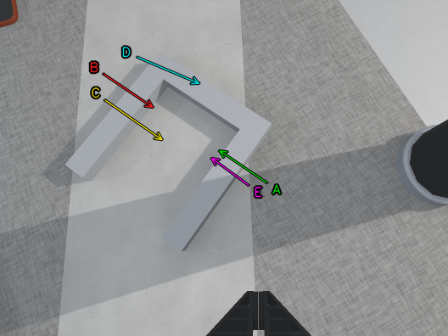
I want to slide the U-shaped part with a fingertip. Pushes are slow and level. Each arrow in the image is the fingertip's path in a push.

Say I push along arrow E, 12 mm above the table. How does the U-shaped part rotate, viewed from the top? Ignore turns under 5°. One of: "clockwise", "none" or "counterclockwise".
none
